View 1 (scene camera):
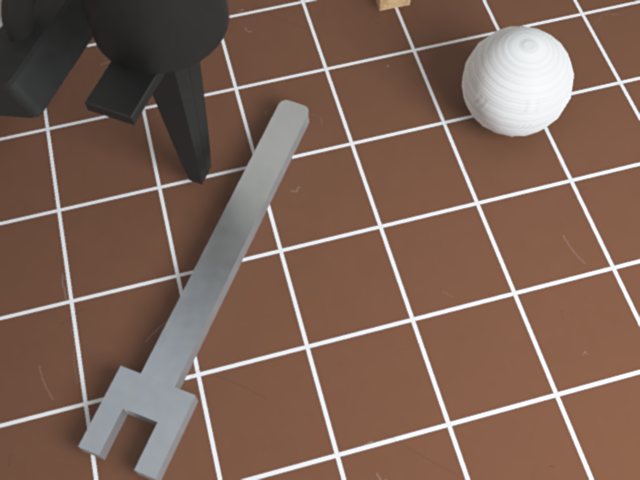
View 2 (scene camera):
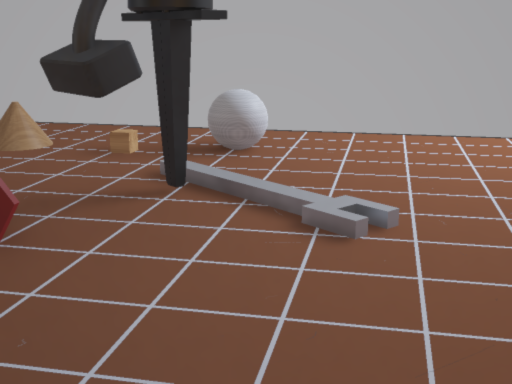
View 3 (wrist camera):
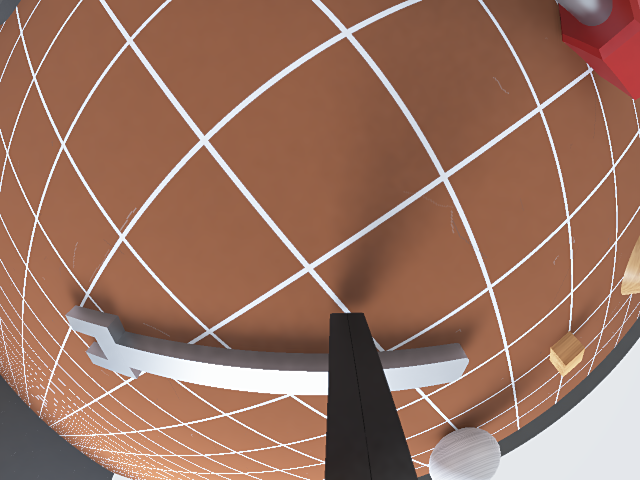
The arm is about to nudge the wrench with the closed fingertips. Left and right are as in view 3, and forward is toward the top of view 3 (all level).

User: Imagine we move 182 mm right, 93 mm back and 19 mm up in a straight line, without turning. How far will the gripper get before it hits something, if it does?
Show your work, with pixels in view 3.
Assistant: Path of the gripper's tip: [345, 318] to [557, 393]
Height above the table: 4 mm to 23 mm
After 46 mm, a finger hits the wrench at [420, 365].
Answer: About 46 mm
